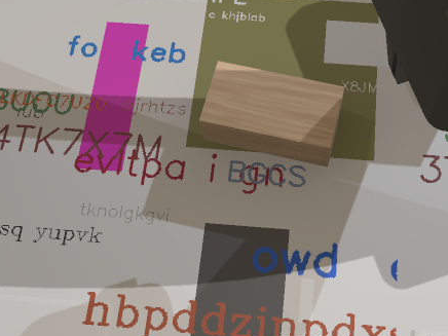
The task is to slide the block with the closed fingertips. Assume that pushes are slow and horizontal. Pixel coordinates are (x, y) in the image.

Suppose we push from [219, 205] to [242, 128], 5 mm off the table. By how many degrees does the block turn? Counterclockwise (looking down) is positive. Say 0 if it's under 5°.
-28
